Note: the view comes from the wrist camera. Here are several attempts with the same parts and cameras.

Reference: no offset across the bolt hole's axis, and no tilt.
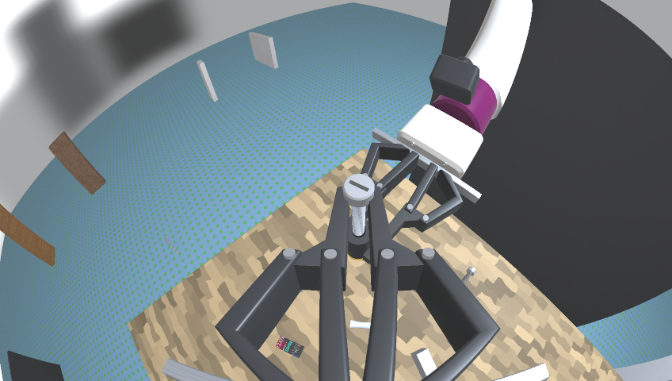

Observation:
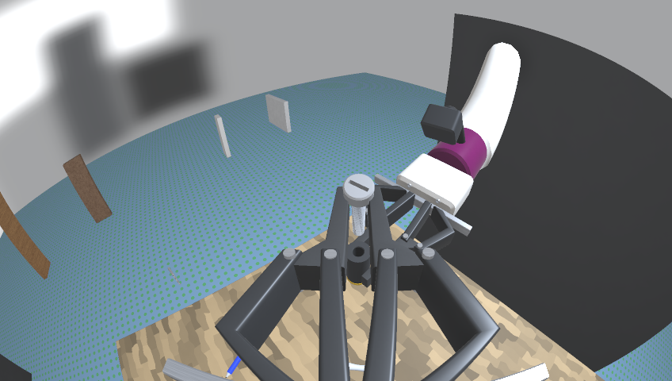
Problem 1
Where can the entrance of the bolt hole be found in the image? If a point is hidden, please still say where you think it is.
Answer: [358, 251]
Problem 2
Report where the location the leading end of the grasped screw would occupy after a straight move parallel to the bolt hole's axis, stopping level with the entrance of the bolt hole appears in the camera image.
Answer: [358, 251]
